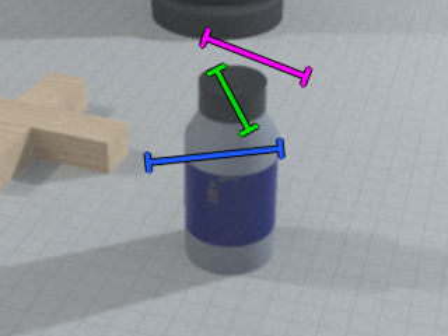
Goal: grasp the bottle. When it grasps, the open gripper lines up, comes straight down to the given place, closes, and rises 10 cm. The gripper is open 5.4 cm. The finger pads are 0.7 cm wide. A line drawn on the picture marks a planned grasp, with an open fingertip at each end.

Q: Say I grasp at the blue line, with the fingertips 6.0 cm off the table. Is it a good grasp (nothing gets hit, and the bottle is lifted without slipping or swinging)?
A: No.
